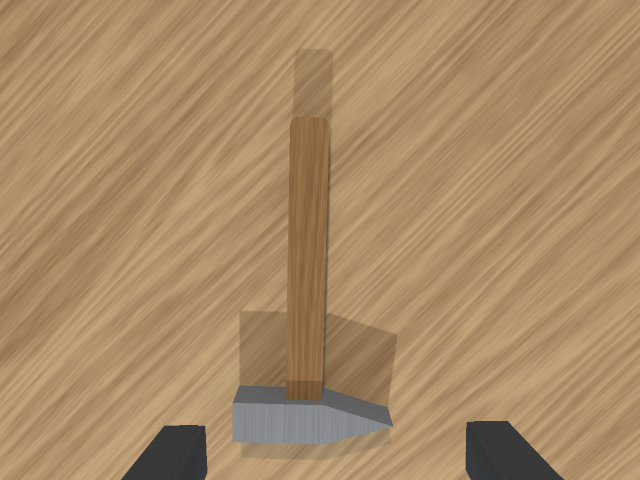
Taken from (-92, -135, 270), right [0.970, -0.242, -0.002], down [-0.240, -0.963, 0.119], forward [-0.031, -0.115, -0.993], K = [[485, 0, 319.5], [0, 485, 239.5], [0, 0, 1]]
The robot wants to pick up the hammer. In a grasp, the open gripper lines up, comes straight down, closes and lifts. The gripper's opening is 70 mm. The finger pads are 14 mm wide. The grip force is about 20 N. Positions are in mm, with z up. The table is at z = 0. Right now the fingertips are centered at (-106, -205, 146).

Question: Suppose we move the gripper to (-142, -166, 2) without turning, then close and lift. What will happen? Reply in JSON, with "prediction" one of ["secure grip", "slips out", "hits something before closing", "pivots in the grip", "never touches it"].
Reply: {"prediction": "hits something before closing"}

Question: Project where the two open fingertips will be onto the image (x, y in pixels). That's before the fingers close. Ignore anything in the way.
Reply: (185, 257) and (311, 255)
